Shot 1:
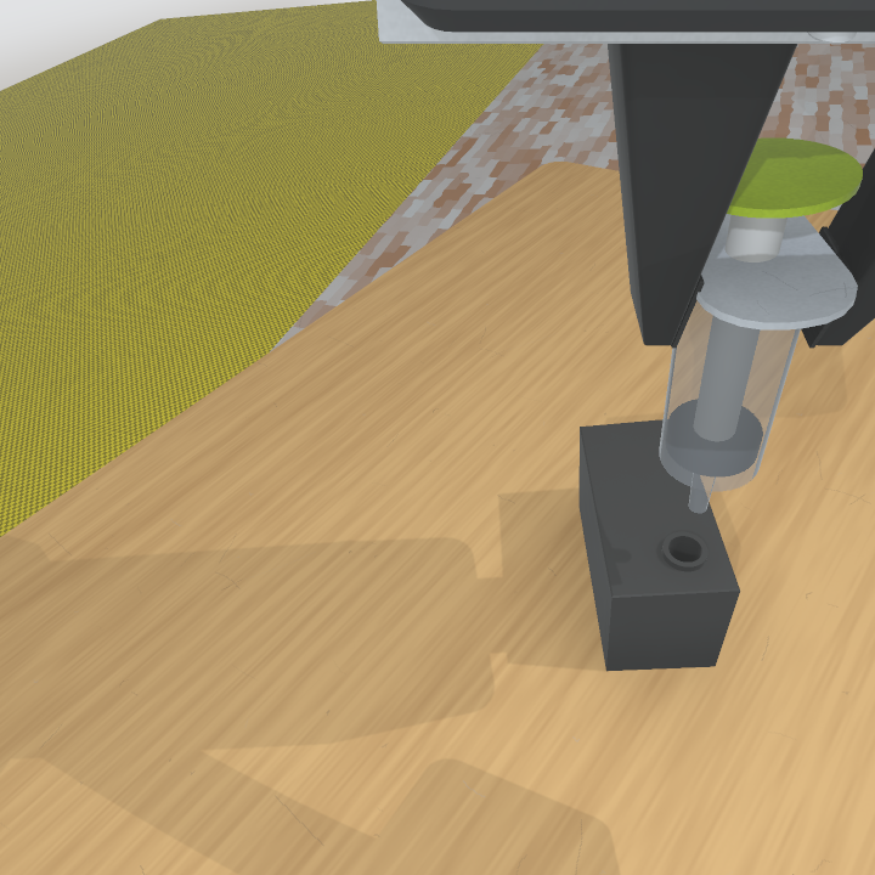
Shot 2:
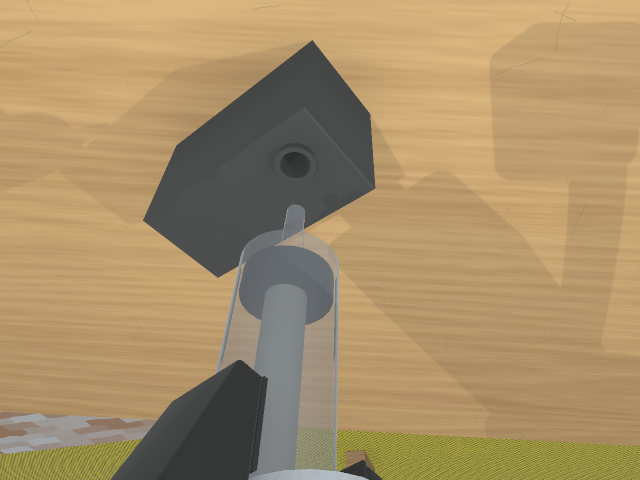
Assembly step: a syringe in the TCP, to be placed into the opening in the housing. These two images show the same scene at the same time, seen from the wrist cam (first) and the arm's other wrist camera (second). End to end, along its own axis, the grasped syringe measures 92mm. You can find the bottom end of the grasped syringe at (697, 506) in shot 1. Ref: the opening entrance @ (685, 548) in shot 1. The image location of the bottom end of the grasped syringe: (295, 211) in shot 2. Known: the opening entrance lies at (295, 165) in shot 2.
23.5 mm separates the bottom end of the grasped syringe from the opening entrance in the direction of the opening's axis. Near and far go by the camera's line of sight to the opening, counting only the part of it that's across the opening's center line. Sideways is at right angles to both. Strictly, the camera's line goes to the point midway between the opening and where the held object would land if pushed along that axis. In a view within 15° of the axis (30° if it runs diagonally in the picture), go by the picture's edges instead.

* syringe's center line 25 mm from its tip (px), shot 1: (711, 442)
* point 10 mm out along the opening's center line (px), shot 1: (689, 528)
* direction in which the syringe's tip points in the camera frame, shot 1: [0.15, 0.70, 0.70]
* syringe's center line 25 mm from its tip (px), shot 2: (288, 280)
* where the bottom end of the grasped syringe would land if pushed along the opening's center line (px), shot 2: (301, 161)
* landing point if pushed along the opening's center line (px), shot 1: (687, 556)
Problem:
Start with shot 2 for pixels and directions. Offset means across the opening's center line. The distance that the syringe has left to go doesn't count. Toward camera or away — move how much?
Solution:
1.8 mm away from the camera.
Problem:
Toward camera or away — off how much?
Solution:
1.8 mm toward the camera.
